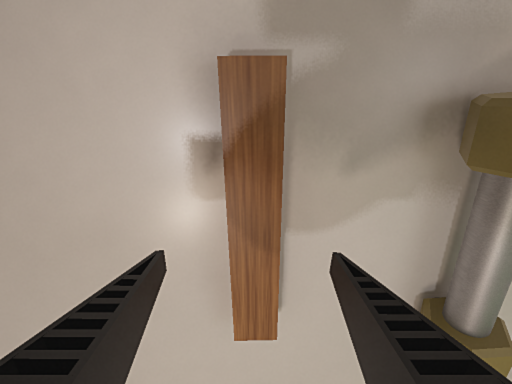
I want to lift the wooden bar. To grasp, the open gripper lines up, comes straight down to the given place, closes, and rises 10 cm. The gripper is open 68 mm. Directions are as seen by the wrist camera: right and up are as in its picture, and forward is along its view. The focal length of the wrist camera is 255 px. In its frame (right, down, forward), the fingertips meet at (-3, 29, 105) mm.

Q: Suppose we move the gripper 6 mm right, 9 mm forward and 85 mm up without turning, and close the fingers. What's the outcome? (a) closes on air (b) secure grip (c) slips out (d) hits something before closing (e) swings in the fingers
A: b

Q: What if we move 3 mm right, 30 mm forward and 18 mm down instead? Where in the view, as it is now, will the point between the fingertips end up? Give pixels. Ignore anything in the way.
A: (256, 279)
